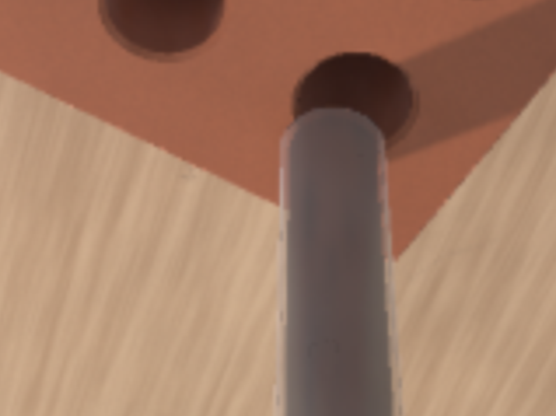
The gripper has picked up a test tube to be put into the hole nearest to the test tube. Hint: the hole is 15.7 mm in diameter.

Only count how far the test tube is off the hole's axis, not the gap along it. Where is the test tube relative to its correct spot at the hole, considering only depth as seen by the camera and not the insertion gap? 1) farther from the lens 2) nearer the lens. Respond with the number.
1
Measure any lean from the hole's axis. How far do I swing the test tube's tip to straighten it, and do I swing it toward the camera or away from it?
5.8°, away from the camera
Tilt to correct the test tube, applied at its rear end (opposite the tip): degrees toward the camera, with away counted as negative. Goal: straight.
5.8°
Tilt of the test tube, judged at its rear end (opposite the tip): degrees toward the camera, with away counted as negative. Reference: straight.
-5.8°
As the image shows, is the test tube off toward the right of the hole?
No
